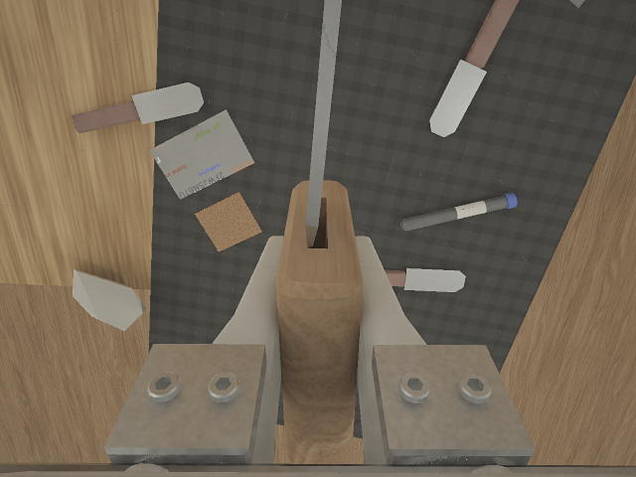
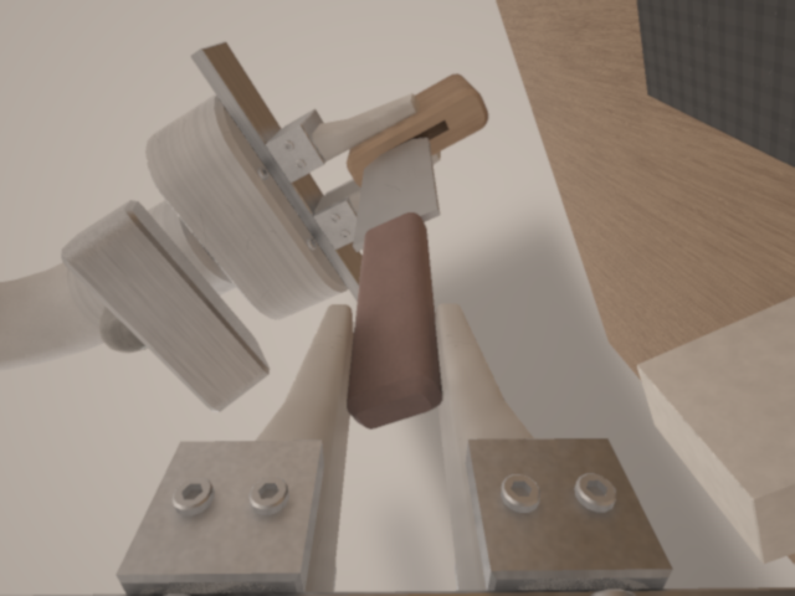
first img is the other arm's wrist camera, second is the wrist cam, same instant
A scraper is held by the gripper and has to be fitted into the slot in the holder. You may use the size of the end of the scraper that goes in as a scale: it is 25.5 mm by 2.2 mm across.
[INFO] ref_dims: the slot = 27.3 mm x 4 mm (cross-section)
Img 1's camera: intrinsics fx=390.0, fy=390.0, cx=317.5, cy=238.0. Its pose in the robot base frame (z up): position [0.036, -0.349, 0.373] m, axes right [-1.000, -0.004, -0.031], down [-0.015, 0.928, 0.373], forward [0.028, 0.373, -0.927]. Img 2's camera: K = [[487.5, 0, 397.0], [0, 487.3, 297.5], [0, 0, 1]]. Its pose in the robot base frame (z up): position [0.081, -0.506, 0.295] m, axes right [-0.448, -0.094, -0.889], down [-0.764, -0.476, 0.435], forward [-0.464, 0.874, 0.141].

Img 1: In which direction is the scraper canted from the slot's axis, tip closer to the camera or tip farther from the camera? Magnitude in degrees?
4° farther

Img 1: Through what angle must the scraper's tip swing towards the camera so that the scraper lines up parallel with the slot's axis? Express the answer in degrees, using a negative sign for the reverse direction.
4

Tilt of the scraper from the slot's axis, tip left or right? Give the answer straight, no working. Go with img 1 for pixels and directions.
left

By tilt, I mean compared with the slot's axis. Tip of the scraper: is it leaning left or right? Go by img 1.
Left.

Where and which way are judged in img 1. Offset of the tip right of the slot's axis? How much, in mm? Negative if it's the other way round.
-1

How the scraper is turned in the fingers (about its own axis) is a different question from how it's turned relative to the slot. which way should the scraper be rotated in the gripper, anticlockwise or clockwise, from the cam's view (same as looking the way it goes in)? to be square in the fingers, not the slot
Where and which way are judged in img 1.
clockwise

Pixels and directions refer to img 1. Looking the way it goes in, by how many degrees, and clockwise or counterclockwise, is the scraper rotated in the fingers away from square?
It's rotated 27° counterclockwise away from square.

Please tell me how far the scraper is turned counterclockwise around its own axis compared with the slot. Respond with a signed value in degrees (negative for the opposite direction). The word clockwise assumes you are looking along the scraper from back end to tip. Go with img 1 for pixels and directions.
-1

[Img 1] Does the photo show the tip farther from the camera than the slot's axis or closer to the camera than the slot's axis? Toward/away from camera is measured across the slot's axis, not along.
closer
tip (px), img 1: (311, 230)
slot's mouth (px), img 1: (318, 219)
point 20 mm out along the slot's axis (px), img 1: (318, 129)
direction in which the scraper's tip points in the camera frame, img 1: [-0.09, 0.85, 0.51]
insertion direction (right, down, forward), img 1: [0.00, 0.89, 0.46]
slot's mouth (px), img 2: (414, 142)
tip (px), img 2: (396, 148)
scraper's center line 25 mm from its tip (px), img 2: (396, 175)
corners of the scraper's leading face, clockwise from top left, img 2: (380, 154), (411, 139), (412, 142), (382, 157)
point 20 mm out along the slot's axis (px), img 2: (416, 157)
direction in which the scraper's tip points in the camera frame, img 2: [0.00, -0.61, 0.80]
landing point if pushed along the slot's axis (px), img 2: (396, 148)
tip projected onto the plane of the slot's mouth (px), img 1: (311, 232)

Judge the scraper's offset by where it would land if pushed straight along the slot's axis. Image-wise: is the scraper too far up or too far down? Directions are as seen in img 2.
Too far down
